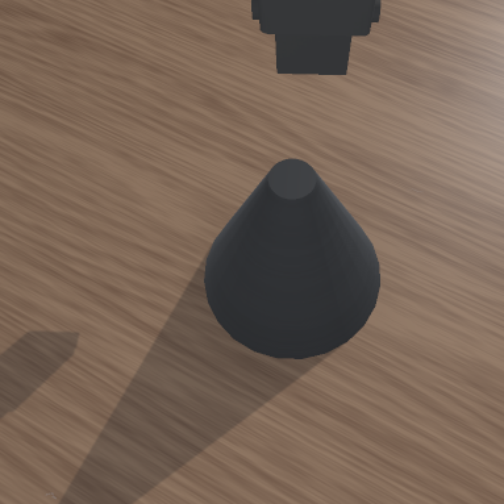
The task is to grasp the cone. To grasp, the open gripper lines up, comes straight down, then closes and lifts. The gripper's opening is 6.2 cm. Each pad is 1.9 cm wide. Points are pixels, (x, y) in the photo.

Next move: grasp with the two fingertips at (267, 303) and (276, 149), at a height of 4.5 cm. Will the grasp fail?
No.
